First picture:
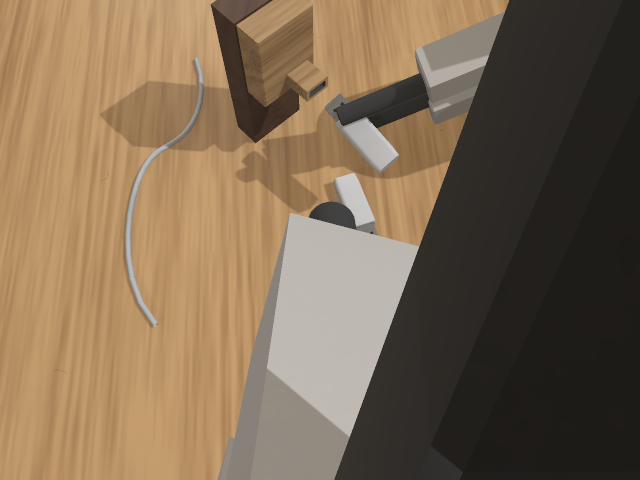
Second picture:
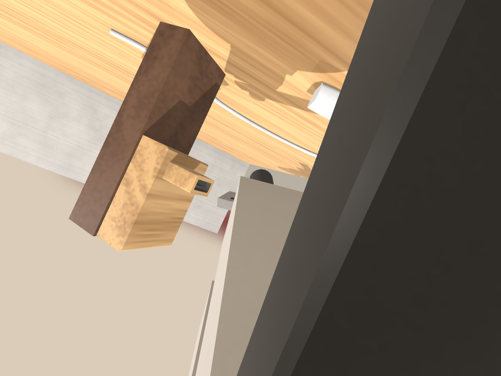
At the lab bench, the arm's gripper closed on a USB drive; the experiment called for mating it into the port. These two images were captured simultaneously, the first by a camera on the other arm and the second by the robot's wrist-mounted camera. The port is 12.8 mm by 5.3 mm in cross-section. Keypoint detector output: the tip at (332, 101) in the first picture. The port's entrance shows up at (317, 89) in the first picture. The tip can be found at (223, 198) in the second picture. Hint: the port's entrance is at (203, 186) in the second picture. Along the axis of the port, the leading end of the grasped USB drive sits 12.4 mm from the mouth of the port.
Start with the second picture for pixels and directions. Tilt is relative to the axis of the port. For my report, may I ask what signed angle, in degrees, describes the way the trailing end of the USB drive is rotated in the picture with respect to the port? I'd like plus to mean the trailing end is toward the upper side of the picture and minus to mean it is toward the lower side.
+11.6°
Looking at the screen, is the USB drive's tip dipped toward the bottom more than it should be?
Yes
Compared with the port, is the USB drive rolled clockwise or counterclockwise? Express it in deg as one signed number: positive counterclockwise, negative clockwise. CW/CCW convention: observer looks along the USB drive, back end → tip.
21.4
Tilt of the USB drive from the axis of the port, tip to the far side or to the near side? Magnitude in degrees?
1.5° to the near side
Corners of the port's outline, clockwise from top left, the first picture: (309, 92), (325, 80), (325, 86), (309, 98)
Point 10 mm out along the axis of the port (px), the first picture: (329, 99)
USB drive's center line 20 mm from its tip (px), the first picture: (355, 126)
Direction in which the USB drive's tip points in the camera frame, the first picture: [-0.64, -0.76, 0.12]
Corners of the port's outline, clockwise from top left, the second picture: (198, 179), (211, 183), (207, 193), (193, 189)
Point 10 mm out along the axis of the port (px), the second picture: (219, 195)
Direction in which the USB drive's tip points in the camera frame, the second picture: [-0.93, -0.22, 0.29]
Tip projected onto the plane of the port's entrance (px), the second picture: (202, 187)
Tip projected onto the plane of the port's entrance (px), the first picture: (317, 88)
